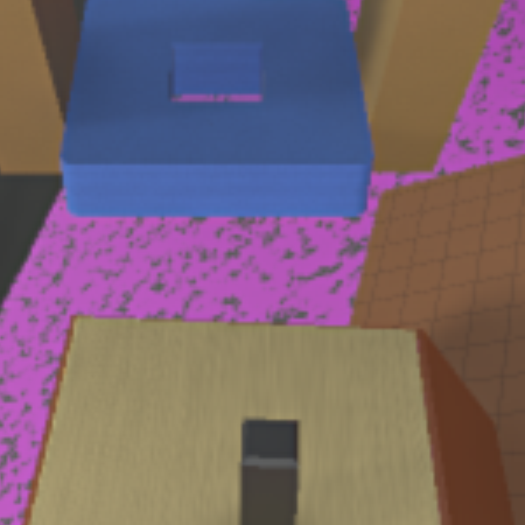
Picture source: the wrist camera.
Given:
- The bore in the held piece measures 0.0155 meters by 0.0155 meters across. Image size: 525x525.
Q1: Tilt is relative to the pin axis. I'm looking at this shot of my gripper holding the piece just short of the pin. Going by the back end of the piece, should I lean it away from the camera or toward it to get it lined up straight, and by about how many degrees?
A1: Away from the camera, 5°

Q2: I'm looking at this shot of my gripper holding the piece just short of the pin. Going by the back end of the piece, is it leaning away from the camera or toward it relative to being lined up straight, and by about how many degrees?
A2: Toward the camera, 5°

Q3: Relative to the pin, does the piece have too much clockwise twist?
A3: No.

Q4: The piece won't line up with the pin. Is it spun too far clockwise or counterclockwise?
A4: It's spun 3° too far counterclockwise.

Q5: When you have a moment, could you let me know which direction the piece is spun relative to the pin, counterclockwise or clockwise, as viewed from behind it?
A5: Counterclockwise

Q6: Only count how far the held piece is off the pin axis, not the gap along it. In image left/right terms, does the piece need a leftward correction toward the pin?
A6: No

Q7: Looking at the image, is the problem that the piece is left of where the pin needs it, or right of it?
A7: It's left of it.

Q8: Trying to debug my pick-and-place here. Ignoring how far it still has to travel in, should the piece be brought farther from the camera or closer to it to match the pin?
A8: Farther

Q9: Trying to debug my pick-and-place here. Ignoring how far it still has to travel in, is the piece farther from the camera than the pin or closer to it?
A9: Closer
